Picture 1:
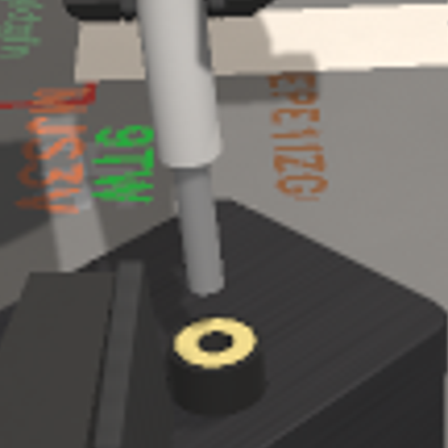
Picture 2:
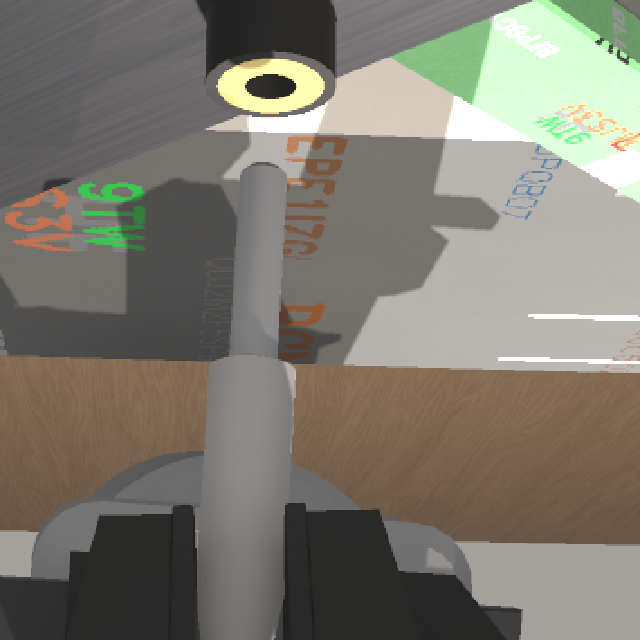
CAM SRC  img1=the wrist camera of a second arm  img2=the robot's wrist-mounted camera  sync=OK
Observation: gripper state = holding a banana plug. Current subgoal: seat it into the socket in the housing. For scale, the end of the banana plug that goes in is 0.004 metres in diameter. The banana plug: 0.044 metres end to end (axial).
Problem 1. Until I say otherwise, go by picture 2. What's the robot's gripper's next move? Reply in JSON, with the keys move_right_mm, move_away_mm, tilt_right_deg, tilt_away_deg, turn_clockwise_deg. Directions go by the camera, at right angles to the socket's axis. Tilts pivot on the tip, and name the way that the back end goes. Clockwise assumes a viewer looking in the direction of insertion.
{"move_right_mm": 0.5, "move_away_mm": -0.2, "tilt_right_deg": 3, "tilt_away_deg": 0, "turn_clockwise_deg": 0}
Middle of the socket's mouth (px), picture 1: (215, 342)
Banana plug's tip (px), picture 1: (206, 288)
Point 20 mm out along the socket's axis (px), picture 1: (204, 194)
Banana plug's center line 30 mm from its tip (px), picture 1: (176, 51)
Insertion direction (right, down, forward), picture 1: [0.00, 0.84, 0.54]
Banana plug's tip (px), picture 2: (263, 169)
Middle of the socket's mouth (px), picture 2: (270, 86)
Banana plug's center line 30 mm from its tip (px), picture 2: (244, 511)
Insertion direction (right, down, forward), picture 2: [0.01, -0.97, 0.24]
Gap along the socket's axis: 8 mm
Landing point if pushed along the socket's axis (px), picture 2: (264, 87)
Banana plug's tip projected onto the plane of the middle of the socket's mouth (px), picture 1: (210, 343)
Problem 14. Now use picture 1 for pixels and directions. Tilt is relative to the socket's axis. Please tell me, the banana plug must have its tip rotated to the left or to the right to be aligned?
To the left.
